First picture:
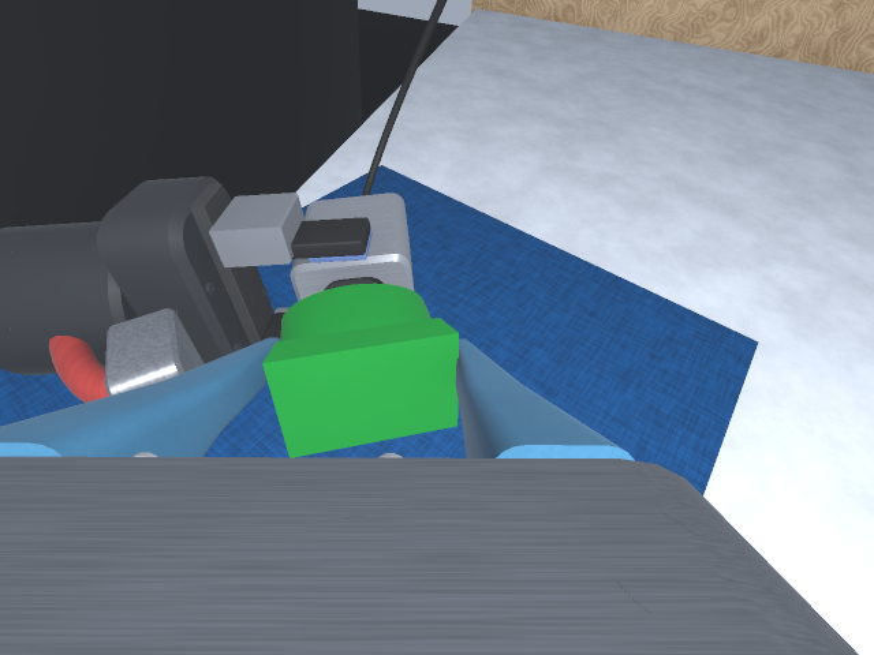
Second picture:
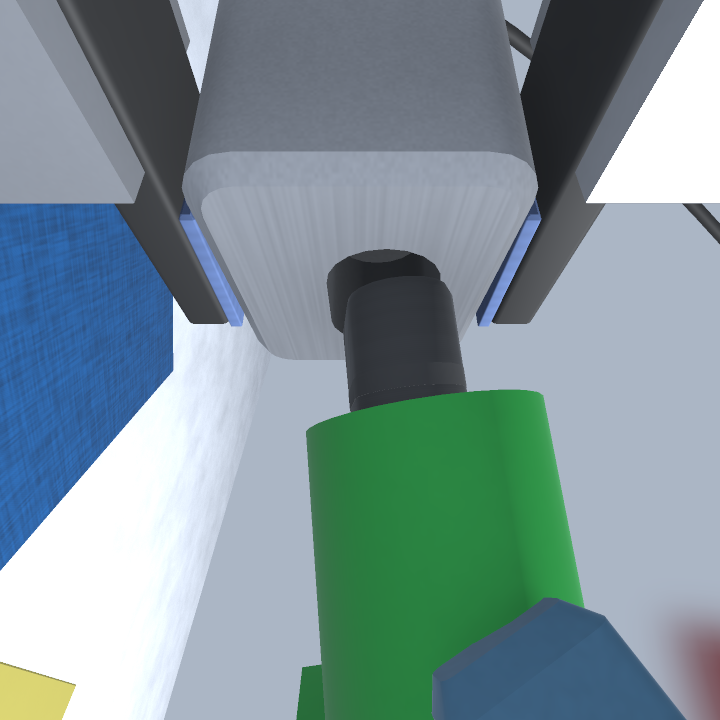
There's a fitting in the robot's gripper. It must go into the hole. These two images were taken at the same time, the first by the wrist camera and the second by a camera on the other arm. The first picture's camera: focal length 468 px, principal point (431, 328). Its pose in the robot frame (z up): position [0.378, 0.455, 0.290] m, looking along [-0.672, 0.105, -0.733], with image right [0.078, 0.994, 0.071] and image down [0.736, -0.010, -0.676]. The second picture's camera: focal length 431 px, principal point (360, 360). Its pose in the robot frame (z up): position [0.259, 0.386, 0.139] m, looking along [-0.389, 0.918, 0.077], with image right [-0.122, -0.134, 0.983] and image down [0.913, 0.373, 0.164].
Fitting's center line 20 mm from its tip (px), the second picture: (407, 446)
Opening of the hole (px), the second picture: (381, 303)
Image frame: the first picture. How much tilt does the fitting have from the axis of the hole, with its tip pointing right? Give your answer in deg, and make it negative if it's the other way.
-7
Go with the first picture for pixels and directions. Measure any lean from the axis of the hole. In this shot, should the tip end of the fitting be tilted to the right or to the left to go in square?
It should be tilted to the right.
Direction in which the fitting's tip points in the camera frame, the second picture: [-0.10, -0.97, 0.23]
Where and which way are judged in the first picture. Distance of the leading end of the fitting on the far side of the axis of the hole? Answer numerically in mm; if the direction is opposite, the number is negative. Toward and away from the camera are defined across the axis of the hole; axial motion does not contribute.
-1
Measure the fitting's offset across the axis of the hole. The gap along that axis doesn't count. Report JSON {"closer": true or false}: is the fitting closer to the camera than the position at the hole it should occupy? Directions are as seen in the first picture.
{"closer": true}
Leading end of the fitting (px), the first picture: (351, 294)
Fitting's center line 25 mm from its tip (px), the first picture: (357, 325)
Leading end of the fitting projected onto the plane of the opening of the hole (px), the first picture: (351, 291)
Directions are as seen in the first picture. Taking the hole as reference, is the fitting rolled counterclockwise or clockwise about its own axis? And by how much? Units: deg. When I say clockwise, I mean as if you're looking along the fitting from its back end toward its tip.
4 deg clockwise
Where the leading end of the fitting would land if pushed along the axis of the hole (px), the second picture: (391, 297)
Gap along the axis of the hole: 2 mm
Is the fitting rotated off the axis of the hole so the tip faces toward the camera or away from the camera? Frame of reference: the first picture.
Away
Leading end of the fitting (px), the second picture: (391, 310)
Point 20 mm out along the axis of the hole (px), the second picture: (384, 431)
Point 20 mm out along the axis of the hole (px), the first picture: (354, 322)
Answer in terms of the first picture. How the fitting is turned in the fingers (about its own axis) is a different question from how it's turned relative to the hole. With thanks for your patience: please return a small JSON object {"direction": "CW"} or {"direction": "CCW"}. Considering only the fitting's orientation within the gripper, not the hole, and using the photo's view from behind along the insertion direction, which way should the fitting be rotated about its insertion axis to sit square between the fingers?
{"direction": "CW"}
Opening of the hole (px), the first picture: (355, 293)
